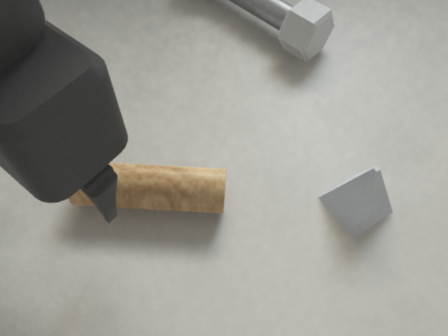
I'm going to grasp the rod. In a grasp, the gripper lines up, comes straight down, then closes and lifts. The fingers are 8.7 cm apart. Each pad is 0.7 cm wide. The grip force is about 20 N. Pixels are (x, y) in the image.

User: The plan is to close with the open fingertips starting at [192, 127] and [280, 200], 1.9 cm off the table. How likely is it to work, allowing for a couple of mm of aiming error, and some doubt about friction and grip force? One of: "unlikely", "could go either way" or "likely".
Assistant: unlikely
